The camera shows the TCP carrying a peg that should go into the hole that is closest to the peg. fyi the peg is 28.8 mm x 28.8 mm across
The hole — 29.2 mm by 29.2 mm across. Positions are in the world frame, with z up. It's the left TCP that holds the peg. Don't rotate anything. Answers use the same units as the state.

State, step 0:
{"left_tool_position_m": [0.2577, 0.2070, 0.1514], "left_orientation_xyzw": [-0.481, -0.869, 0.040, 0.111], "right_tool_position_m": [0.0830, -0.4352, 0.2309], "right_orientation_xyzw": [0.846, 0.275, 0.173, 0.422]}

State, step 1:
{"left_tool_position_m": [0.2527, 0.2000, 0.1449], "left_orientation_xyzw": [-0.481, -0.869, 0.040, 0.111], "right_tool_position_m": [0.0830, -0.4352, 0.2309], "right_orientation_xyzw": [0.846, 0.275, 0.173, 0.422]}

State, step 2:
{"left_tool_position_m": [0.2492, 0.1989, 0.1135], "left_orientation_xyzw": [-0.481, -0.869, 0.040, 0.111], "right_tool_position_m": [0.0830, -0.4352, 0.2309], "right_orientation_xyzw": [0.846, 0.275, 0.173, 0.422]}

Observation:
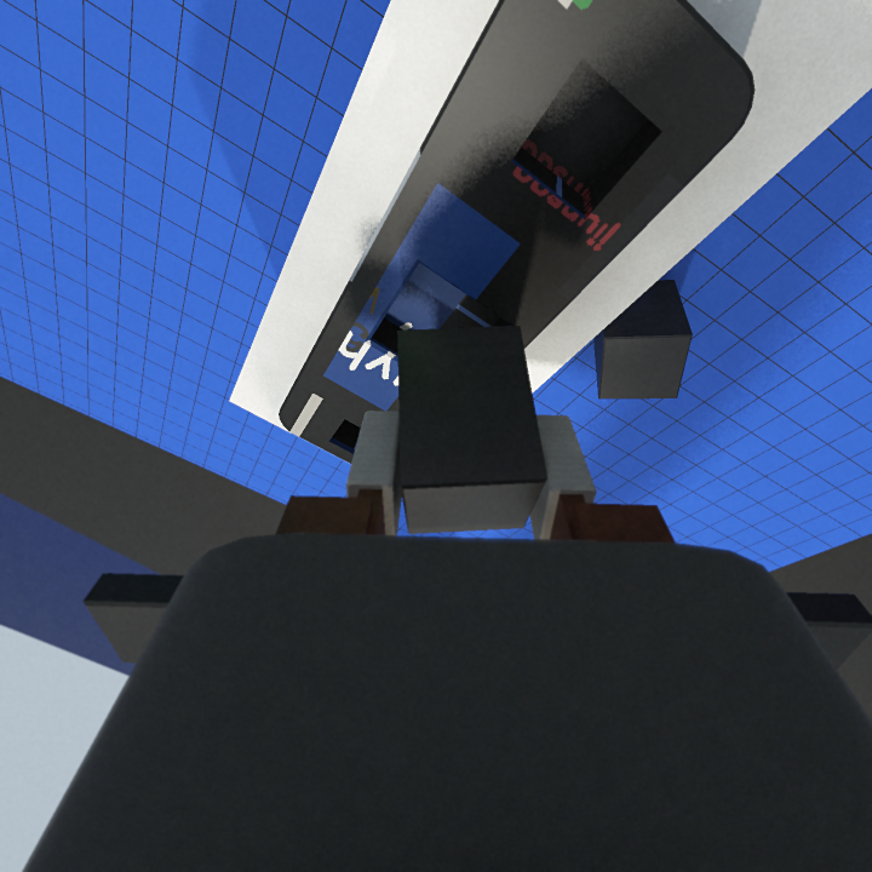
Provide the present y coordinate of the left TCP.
0.1989 m
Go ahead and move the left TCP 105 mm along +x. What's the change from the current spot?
[0.1050, 0.0000, 0.0000]
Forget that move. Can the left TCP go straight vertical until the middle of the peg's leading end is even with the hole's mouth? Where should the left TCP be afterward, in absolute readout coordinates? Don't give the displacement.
[0.2492, 0.1989, 0.1018]
